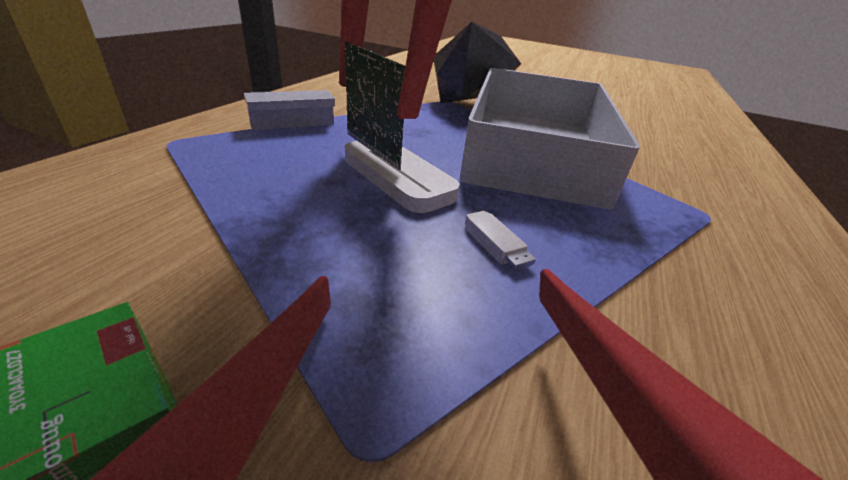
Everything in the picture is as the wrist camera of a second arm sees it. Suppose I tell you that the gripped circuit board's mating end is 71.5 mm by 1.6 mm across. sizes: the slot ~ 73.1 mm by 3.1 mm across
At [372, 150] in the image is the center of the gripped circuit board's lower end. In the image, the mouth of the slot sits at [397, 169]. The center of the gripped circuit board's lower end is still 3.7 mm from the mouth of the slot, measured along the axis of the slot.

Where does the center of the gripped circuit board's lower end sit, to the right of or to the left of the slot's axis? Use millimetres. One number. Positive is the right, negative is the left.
-19
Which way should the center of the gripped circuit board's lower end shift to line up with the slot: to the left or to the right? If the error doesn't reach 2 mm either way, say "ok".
right
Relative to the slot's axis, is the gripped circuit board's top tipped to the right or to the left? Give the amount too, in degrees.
0°
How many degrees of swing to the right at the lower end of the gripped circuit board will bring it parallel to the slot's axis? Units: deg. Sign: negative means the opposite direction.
0
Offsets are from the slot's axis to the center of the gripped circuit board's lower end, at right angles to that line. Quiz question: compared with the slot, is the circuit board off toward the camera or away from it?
Away from it
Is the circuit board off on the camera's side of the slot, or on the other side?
the other side
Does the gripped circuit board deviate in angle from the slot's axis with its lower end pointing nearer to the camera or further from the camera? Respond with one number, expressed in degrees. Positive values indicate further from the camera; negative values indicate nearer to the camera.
0
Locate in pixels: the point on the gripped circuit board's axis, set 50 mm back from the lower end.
[373, 80]
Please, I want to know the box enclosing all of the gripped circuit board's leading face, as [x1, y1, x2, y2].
[348, 134, 399, 169]
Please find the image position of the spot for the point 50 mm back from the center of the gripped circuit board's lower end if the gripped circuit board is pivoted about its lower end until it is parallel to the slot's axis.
[372, 80]
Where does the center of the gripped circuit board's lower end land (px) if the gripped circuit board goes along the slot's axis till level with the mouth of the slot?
[372, 155]
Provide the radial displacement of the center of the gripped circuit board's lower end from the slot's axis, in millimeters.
29 mm
